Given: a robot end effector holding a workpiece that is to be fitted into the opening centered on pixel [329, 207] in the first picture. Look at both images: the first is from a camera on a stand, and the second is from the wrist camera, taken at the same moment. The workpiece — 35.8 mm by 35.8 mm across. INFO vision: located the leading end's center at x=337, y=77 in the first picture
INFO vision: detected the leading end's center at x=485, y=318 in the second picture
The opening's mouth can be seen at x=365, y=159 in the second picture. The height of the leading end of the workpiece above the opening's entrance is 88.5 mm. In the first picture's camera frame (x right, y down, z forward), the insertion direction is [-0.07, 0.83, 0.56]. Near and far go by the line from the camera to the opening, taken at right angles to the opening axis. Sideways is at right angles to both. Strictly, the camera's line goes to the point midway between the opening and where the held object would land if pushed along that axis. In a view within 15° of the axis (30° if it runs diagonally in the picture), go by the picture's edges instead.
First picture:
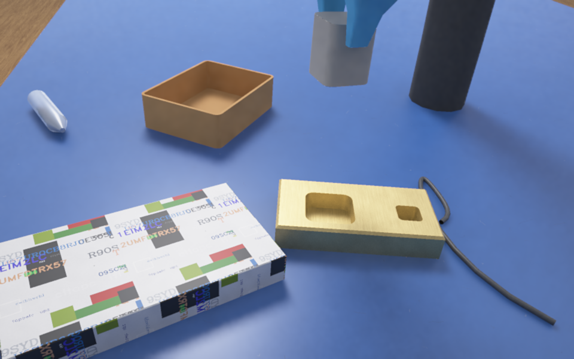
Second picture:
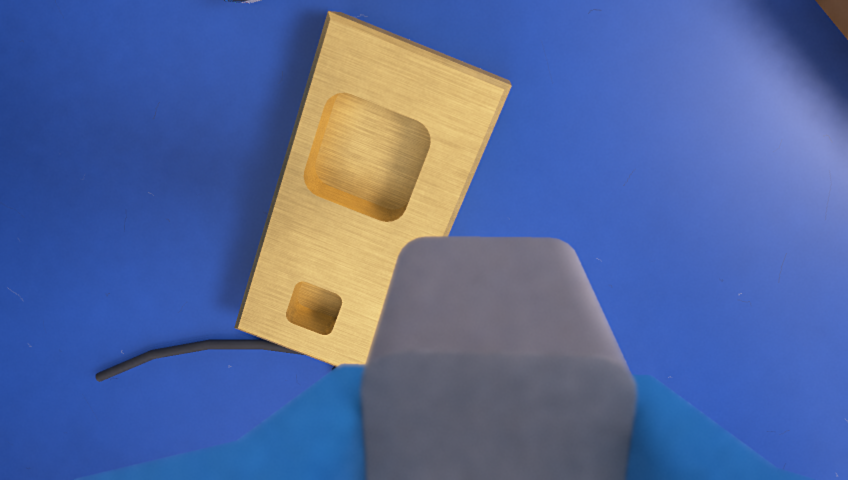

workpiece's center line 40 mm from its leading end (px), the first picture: x=344, y=21
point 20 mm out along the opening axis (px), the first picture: x=332, y=186
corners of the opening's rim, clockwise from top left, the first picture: x=305, y=191, x=351, y=195, x=356, y=224, x=305, y=221
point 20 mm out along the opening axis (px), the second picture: x=353, y=173
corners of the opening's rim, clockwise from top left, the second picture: x=330, y=85, x=437, y=128, x=398, y=228, x=298, y=188
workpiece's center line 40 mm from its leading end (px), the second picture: x=493, y=452
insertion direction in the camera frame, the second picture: [0.09, -0.34, 0.94]
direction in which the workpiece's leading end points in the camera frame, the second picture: [0.07, -0.35, 0.93]
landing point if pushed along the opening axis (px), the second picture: x=485, y=199
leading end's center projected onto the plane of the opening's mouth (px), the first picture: x=324, y=176

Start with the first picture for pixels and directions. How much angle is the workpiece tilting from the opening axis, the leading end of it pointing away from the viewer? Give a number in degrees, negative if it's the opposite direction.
-1

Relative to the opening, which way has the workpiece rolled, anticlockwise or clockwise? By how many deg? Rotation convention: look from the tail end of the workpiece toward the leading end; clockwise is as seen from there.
anticlockwise, 22 degrees

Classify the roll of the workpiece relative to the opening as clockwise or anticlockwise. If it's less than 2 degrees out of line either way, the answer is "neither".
anticlockwise

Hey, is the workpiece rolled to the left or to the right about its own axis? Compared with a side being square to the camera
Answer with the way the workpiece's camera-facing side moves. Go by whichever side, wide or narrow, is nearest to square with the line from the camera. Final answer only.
right

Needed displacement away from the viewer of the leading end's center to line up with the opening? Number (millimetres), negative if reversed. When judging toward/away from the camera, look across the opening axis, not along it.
-42.4

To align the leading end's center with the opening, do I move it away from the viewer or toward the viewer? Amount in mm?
toward, 42.4 mm

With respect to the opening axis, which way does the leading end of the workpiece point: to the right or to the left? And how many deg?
0 degrees

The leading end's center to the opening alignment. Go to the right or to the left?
right

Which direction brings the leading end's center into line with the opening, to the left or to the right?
right

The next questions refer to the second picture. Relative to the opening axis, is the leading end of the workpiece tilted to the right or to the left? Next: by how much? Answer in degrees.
left, 1 degree
